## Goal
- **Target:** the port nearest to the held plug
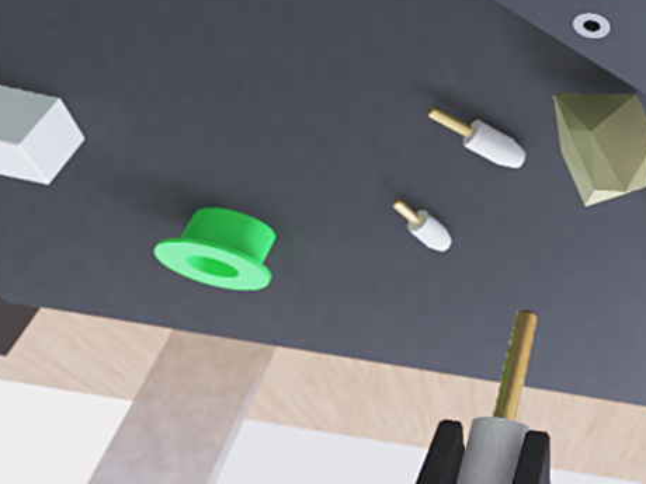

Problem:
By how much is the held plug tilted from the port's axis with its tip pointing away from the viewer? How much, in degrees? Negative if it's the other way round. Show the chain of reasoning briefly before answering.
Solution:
If it were straight, the held plug would be seen about 72° from end-on
It's seen about 72° from end-on
Its tail end leans 72 - 72 = 0°
Answer: 0

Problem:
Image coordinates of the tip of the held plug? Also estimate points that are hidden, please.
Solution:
[527, 312]

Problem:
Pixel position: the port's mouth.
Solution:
[591, 25]

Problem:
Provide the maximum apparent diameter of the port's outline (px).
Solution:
18

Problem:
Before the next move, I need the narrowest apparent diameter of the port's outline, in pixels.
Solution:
12

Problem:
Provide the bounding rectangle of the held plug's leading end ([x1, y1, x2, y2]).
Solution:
[519, 310, 534, 315]

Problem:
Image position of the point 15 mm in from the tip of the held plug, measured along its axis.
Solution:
[506, 405]

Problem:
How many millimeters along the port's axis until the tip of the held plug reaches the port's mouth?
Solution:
71.2 mm

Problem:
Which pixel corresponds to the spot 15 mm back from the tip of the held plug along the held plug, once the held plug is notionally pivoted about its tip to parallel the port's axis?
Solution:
[507, 405]

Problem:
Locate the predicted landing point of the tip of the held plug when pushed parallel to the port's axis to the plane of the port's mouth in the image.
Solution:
[589, 26]
